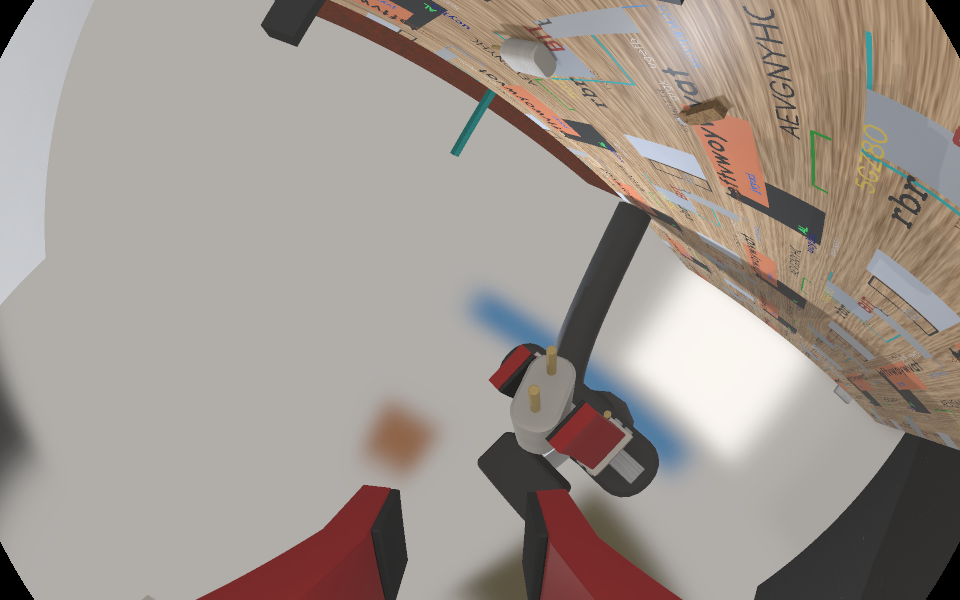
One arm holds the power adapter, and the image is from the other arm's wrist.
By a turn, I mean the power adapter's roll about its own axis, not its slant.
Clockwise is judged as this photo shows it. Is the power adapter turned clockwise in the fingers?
No
